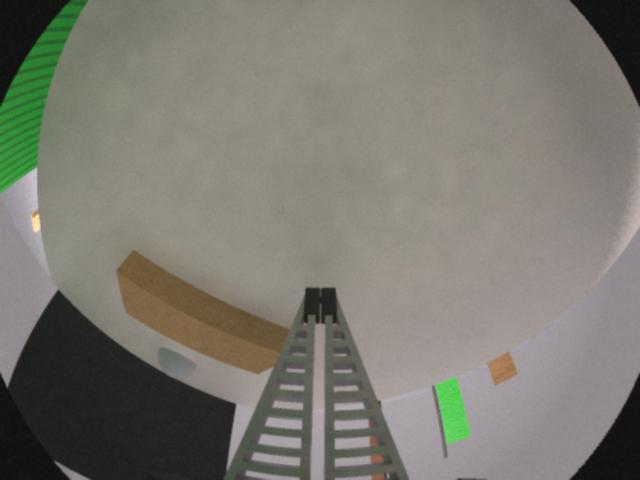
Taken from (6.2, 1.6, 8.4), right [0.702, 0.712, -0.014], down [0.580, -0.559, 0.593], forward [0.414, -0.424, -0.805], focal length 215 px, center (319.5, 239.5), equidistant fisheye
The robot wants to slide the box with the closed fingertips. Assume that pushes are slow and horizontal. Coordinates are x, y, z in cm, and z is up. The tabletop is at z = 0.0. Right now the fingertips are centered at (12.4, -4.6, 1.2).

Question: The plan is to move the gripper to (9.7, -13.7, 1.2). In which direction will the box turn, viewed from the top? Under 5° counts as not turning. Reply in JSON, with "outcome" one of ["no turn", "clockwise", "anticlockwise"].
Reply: {"outcome": "no turn"}
